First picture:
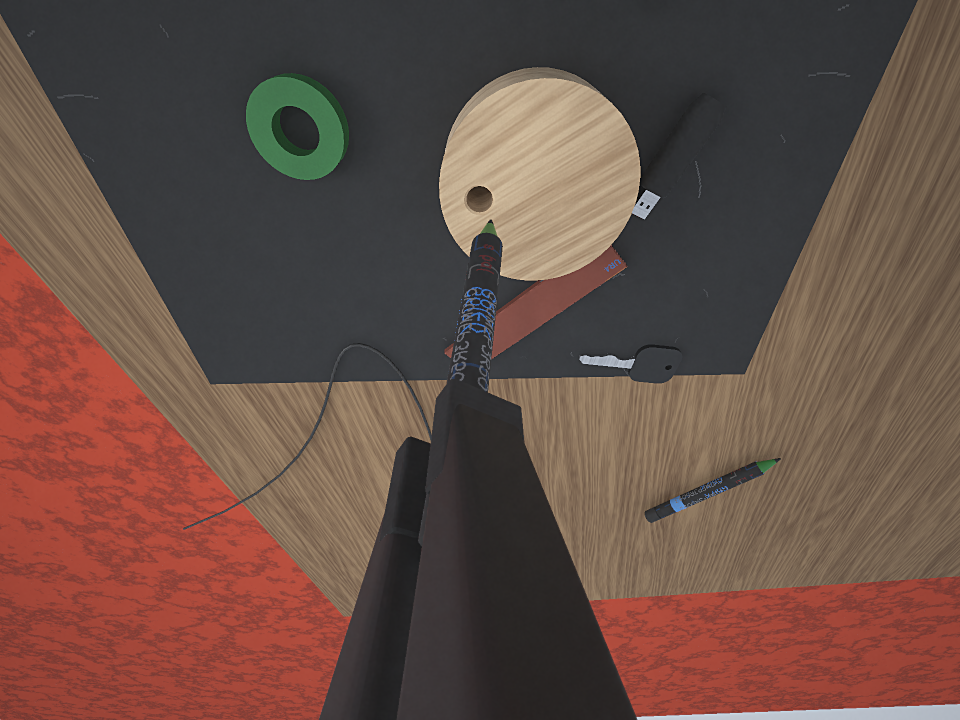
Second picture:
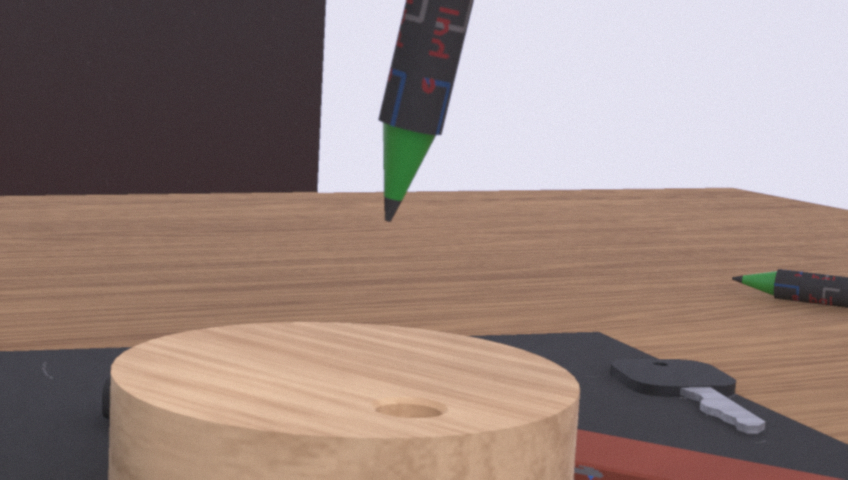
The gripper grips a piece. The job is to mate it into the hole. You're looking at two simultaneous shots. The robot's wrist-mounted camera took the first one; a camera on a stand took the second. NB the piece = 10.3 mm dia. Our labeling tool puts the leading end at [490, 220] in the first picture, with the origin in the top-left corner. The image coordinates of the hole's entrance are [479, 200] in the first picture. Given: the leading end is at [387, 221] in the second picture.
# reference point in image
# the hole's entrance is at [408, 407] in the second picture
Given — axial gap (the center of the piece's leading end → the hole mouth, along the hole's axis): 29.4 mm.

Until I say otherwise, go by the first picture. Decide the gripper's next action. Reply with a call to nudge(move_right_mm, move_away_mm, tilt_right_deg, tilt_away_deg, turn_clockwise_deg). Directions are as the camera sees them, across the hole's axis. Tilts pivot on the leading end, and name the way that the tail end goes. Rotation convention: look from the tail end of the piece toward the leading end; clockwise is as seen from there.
nudge(-4.2, 3.7, 5, -9, 0)
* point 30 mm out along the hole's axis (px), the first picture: [478, 231]
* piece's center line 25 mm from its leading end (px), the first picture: [484, 264]
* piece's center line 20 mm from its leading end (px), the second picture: [416, 98]
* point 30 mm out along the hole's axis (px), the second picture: [419, 221]
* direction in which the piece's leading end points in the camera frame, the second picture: [-0.23, 0.96, 0.17]
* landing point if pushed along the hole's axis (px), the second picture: [378, 401]
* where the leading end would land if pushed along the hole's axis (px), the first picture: [489, 191]
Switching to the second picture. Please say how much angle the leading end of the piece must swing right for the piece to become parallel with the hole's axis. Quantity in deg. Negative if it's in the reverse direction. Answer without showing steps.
10
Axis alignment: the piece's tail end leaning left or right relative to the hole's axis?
right
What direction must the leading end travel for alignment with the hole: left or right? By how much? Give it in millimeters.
5 mm right
